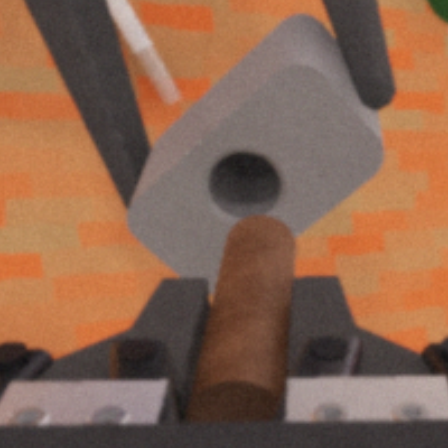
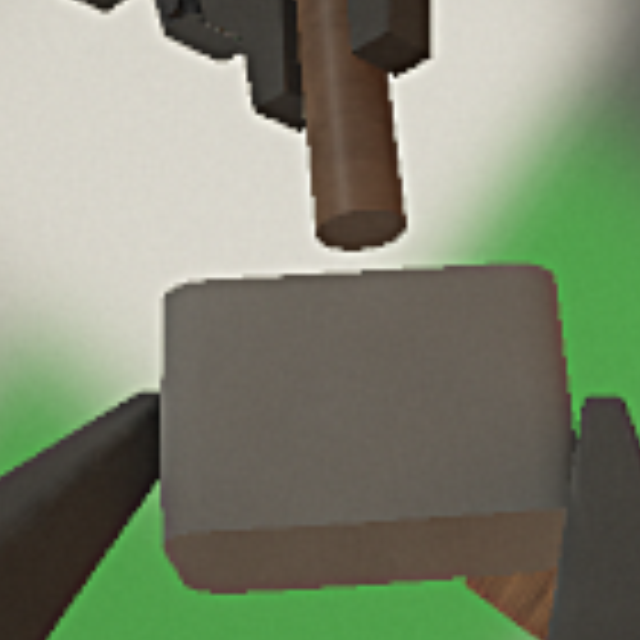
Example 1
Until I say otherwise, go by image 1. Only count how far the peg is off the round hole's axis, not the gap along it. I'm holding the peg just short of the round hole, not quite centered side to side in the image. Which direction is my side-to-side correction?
Leftward.
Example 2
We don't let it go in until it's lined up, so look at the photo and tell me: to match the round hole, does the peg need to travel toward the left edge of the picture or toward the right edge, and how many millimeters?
Toward the left edge, 4.2 mm
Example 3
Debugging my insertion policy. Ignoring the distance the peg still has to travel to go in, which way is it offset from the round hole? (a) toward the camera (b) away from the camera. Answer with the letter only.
b
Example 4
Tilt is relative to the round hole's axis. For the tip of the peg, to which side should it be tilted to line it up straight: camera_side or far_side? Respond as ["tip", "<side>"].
["tip", "camera_side"]
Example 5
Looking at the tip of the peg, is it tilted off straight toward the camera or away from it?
Away
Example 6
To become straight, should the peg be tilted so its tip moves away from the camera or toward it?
It should be tilted so its tip moves toward the camera.
